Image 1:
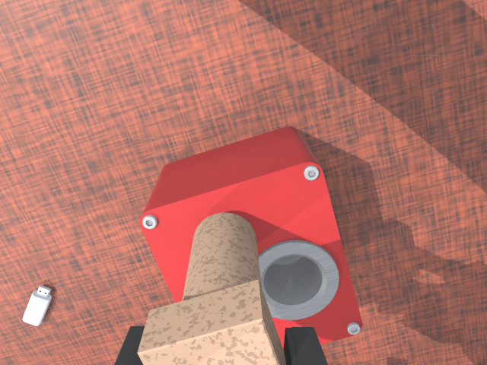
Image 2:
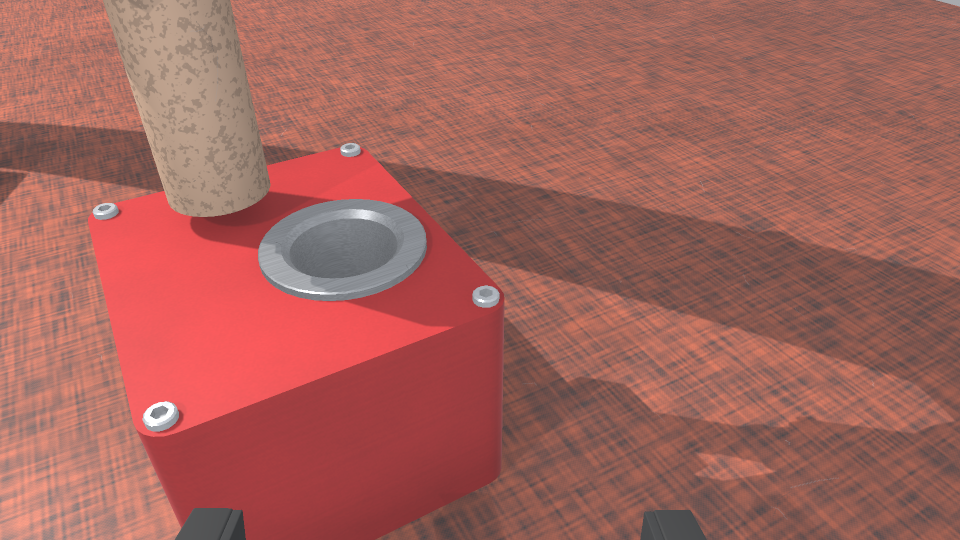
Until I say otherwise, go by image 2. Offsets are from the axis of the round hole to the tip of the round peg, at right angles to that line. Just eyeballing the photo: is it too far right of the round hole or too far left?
It's too far left.

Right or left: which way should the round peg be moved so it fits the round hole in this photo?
right

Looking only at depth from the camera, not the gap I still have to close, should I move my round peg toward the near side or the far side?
Toward the near side.

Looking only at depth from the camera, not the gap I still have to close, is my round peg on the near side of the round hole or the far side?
It's on the far side.
